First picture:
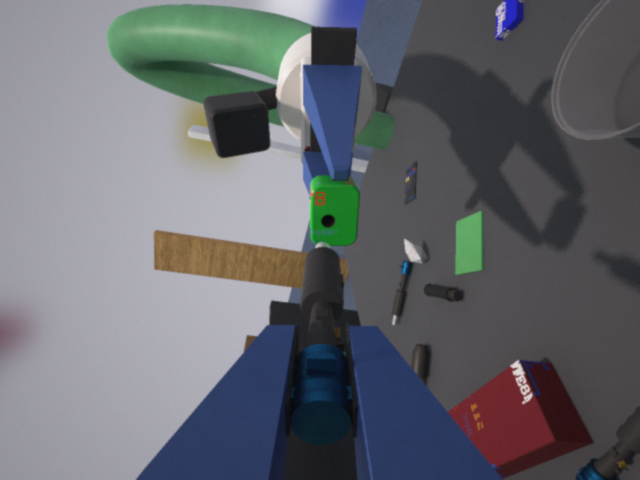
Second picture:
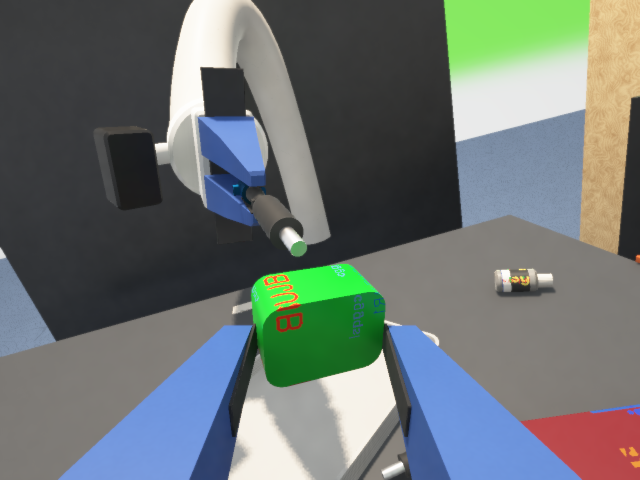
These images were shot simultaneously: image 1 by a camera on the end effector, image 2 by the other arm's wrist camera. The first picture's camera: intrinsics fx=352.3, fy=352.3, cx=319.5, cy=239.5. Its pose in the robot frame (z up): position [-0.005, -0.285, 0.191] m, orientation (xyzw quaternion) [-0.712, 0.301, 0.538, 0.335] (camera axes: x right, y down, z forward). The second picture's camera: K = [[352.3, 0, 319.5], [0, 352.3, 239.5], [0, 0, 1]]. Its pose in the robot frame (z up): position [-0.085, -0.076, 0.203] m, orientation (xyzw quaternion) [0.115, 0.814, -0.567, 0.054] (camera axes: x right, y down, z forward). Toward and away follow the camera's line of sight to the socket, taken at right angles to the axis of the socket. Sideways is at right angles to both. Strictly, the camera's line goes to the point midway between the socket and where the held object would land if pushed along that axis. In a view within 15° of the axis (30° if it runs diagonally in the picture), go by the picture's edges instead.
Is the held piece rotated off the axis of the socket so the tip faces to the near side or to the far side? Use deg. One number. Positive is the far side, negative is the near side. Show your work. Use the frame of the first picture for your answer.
Tip at (322, 248)
50 mm back along its center line: (321, 327)
If it were straight, that would be at (331, 337)
The difference has a component of 10.4 px to the near side
At about 3.21 px/mm, that's 10.4 / 3.21 = 3.2 mm
Its back end leans asin(3.2 / 50) = 4° that way, so its tip points to the far side
Final answer: 4
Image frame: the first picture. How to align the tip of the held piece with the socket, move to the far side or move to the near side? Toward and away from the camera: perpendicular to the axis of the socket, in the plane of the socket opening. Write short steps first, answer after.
The first picture: tip at (322, 248), socket at (328, 221)
The second picture: tip at (298, 248), socket at (313, 293)
Let g be the gap along the axis, d the offset away from the first picture's camera, and s the offset to the right in the first picture
s ≈ -3.7 mm
In the first picture it looks 10.0 mm out along the axis: 0.38 g + 0.93 d + 0.03 s = 10.0
In the second picture it looks 14.0 mm out along the axis: 0.56 g - 0.49 d - 0.67 s = 14.0
Solving: g = 22.2 mm, d = 1.8 mm
Final answer: near side
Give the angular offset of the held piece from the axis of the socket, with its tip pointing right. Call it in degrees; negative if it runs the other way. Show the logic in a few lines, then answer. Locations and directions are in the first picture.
Tip at (322, 248)
50 mm back along its center line: (321, 327)
If it were straight, that would be at (331, 337)
The difference has a component of 8.6 px left
At about 4.02 px/mm, that's 8.6 / 4.02 = 2.1 mm
Its back end leans asin(2.1 / 50) = 2° that way, so its tip points right
Final answer: 2
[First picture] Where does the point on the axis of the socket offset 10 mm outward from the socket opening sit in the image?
(329, 230)
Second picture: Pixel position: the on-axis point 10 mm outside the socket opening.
(302, 276)
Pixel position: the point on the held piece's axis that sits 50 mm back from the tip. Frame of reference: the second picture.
(261, 202)
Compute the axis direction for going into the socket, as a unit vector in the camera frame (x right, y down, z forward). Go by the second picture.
[0.32, 0.35, -0.88]
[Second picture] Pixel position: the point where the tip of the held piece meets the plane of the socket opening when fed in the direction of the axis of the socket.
(322, 280)
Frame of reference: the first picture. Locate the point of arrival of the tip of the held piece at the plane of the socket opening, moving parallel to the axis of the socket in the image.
(320, 226)
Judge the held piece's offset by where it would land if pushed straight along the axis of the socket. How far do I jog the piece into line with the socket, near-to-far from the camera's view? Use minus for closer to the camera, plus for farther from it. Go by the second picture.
+1.7 mm
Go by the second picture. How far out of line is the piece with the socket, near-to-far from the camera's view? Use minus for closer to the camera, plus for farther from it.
-1.7 mm
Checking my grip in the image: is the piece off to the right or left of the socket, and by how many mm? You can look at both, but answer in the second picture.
Right, 3.8 mm
